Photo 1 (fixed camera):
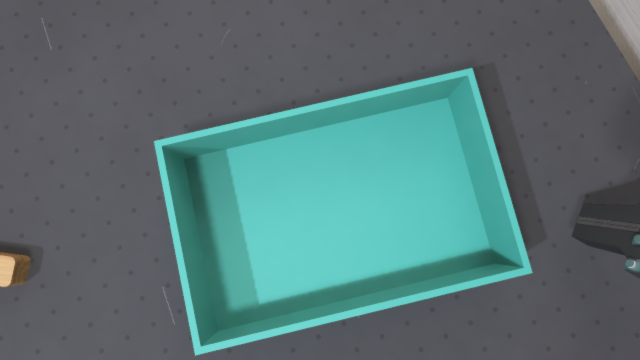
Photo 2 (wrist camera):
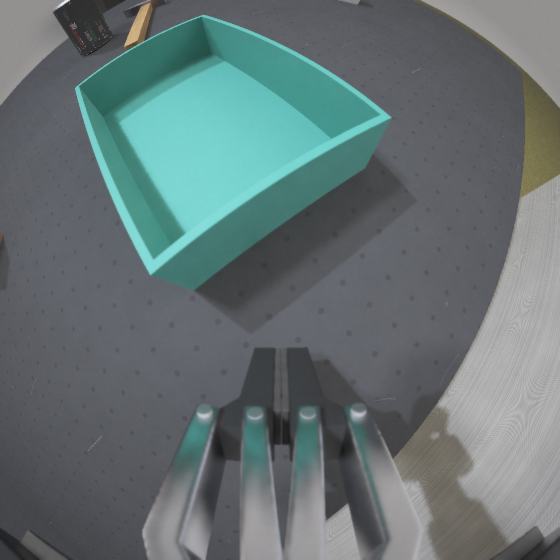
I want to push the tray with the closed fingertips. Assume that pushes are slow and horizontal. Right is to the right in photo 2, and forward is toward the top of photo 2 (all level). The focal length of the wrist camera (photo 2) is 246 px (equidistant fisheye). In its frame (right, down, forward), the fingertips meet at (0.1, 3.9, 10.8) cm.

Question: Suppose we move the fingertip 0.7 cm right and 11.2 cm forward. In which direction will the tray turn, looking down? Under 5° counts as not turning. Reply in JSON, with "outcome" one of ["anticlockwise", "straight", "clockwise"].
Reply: {"outcome": "anticlockwise"}

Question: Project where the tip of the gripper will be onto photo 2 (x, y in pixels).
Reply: (294, 152)

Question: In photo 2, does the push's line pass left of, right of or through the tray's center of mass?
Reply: Right of it
